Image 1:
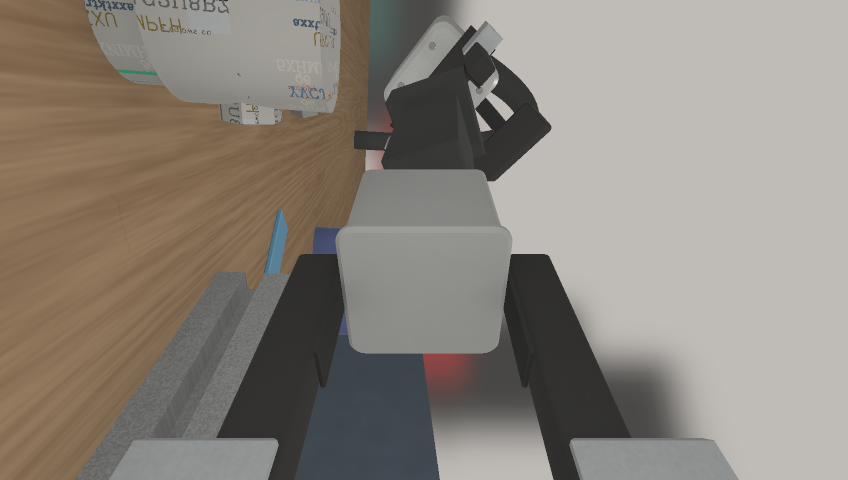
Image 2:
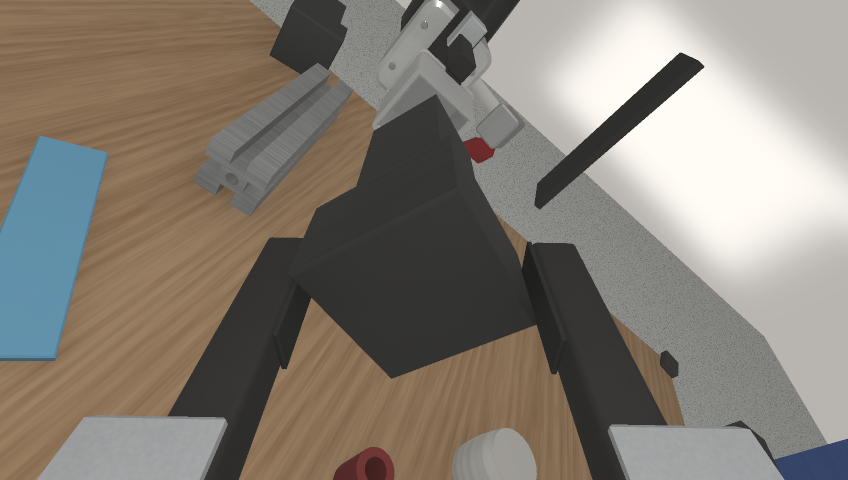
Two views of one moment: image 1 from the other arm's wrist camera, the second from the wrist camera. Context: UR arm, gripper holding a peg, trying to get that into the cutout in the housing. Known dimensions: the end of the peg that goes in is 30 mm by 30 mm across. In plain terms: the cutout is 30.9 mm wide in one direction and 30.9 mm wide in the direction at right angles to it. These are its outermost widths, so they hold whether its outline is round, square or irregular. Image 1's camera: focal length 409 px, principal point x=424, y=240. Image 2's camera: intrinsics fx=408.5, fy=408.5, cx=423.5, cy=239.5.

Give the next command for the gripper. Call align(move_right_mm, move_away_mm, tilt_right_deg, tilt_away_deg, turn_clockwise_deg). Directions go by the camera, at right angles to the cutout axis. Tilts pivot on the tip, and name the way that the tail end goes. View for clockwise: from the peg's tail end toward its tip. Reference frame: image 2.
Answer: align(-1.1, 2.6, -2, 2, -18)

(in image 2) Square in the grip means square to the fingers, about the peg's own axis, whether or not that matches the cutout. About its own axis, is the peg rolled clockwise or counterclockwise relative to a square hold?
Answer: counterclockwise
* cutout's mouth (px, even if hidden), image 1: x=424, y=223
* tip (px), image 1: x=431, y=187
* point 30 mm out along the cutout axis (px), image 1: x=424, y=184
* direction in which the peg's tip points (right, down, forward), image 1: [-0.06, 0.54, -0.84]
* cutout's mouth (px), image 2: x=423, y=123
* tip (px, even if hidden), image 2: x=422, y=142
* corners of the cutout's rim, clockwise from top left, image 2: x=419, y=77, x=468, y=121, x=425, y=164, x=378, y=125
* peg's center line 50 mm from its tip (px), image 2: x=421, y=198
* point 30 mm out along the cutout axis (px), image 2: x=419, y=149
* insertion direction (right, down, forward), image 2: [0.05, -0.59, 0.80]
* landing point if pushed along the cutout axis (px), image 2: x=425, y=118
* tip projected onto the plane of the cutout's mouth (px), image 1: x=432, y=225

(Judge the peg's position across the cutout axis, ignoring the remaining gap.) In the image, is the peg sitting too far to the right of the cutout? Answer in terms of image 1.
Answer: Yes

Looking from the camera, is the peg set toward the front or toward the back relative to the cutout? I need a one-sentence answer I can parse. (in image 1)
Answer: It is set toward the back.
